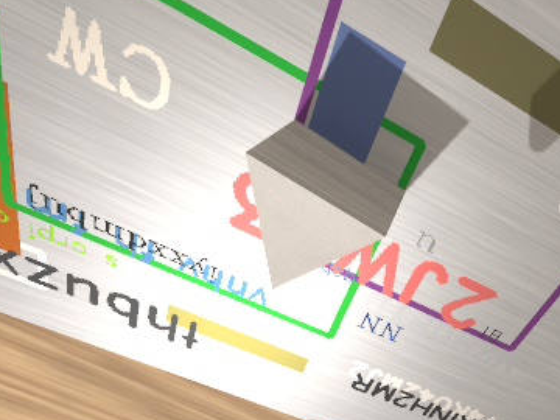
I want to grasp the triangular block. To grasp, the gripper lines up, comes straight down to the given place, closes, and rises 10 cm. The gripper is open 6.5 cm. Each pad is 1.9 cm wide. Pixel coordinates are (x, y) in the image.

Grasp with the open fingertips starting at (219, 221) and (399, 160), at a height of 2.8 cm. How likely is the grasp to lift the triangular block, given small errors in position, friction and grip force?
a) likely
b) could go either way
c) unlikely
b
